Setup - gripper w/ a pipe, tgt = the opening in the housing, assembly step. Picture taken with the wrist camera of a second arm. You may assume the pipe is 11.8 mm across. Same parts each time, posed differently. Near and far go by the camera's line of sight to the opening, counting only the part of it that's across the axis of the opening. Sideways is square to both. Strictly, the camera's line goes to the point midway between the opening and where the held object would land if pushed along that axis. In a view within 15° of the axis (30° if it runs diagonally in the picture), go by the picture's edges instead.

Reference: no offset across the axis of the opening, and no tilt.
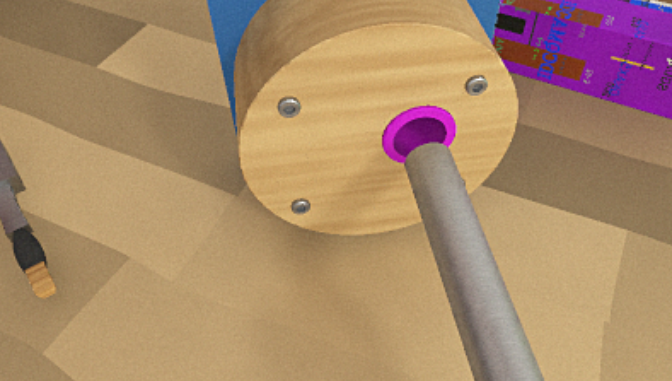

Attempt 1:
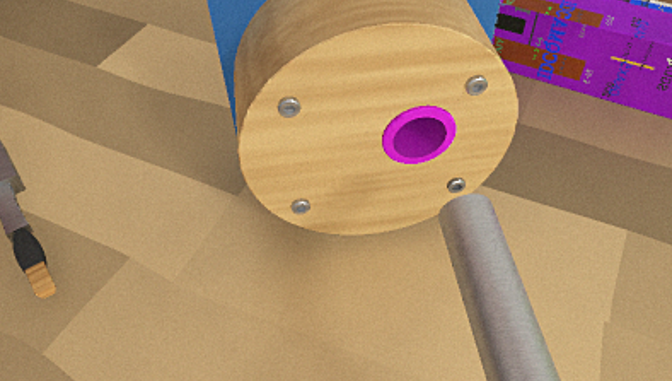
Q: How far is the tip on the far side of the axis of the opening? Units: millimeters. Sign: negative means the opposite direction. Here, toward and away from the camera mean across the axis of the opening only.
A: -4.3
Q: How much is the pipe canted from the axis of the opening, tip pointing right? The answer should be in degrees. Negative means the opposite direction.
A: 2.1
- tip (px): (465, 212)
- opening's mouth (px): (419, 138)

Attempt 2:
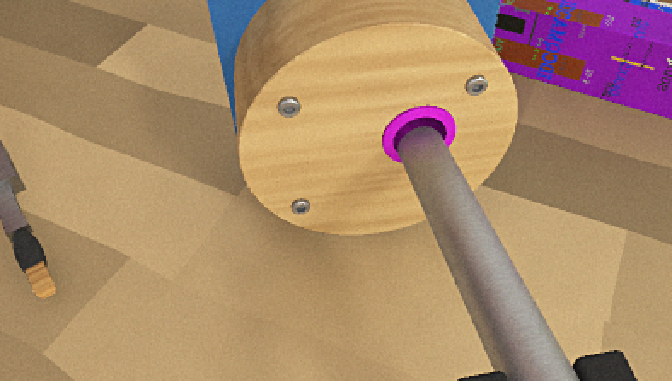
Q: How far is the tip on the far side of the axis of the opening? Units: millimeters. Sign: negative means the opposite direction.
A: 1.7
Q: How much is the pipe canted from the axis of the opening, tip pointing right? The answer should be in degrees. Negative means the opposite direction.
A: -4.2
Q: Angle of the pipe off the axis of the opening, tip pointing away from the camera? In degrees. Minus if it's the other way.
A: 8.3
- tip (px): (420, 146)
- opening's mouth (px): (419, 138)

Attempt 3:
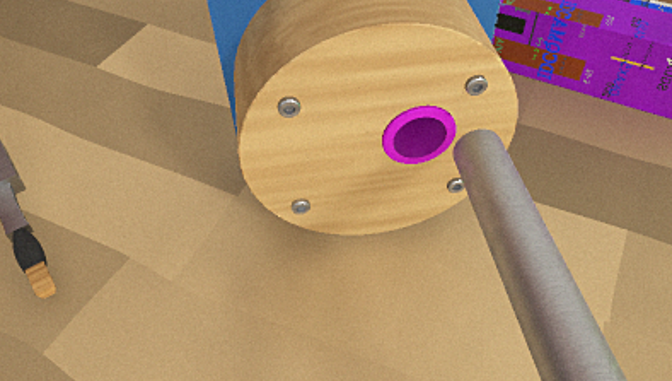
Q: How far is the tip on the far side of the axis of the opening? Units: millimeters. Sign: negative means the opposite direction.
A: -0.4
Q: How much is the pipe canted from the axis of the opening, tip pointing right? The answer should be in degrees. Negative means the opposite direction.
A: 0.5
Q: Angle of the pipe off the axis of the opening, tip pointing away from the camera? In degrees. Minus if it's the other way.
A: 9.4
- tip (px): (477, 149)
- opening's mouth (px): (419, 138)

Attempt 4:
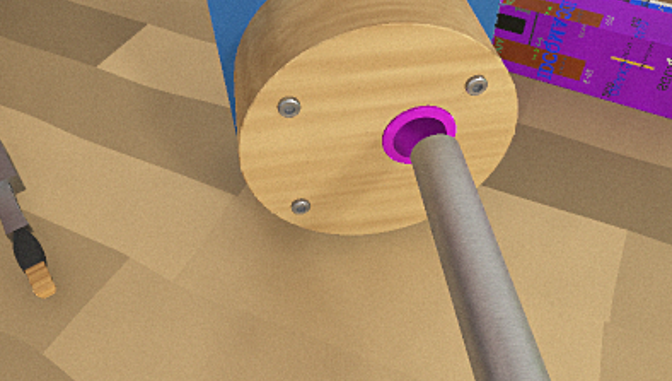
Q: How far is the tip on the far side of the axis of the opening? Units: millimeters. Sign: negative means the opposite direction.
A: -5.8
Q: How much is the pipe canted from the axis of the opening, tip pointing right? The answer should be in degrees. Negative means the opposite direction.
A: 1.6
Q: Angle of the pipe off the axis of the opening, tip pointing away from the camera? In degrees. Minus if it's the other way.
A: 2.5
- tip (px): (435, 153)
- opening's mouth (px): (419, 138)

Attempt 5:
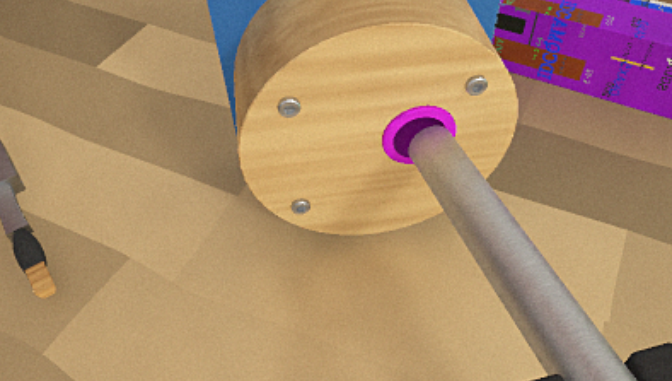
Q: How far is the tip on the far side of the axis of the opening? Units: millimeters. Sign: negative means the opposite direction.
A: 2.0
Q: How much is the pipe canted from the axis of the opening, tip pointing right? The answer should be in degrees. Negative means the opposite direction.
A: -9.6
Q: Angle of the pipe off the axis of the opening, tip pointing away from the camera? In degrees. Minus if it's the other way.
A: 3.2
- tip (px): (430, 145)
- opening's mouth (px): (419, 138)
